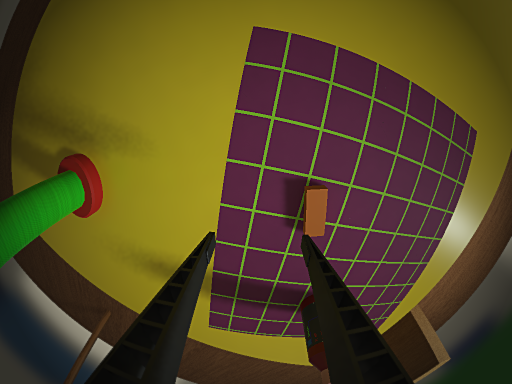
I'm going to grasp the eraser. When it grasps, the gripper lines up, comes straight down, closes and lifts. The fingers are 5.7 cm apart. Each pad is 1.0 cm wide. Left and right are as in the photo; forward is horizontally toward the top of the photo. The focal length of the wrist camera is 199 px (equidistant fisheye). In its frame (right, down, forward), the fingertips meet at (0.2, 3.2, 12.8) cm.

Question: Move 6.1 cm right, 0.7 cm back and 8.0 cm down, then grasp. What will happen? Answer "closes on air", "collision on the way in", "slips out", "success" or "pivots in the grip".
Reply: success

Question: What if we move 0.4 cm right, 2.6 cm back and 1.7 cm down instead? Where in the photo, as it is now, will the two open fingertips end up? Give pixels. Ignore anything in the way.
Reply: (227, 253) and (298, 255)

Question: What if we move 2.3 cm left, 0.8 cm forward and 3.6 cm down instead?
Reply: (197, 204) and (266, 207)

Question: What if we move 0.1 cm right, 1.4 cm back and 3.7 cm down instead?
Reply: (227, 228) and (293, 230)

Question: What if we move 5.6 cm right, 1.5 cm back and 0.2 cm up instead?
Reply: (297, 259) and (369, 255)

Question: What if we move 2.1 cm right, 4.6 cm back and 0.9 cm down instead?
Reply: (248, 279) and (316, 278)

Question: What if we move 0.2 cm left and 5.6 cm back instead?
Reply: (221, 293) and (290, 295)

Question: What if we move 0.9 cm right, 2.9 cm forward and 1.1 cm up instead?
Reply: (222, 206) and (324, 208)

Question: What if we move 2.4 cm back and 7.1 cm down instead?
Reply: (231, 220) and (287, 222)
